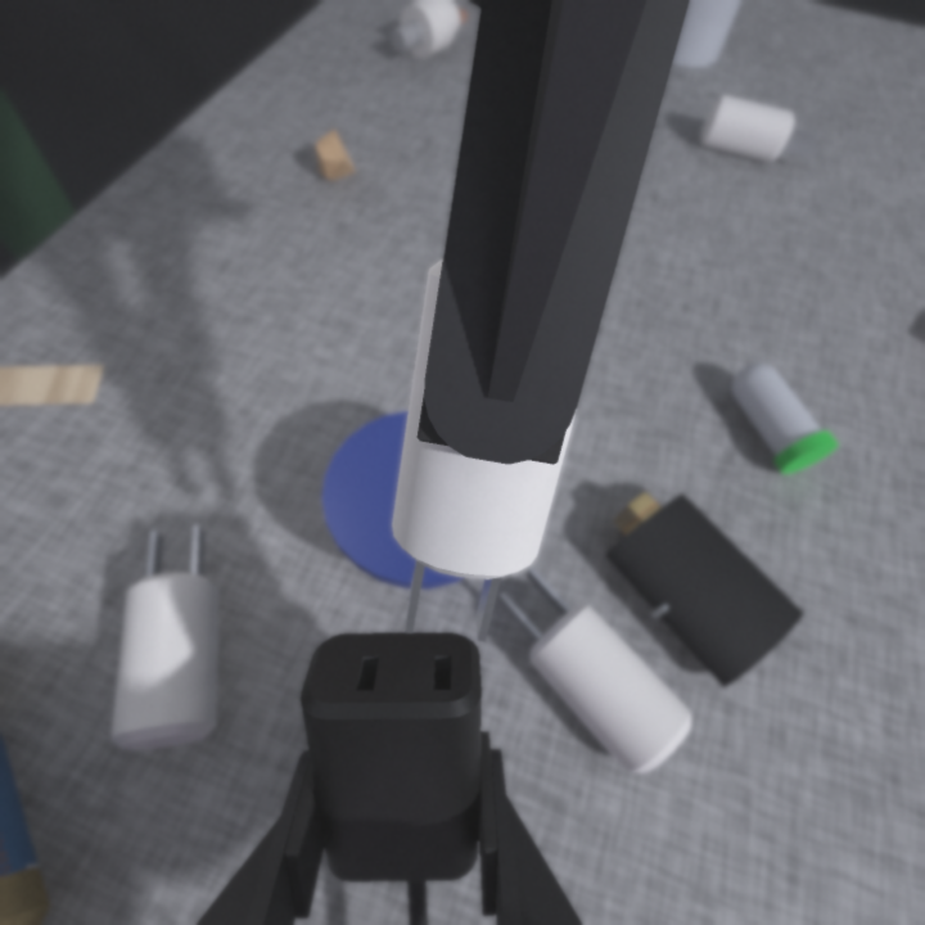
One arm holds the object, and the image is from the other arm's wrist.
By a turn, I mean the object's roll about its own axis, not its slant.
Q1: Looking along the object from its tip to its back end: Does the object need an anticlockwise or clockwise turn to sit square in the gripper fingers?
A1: Anticlockwise
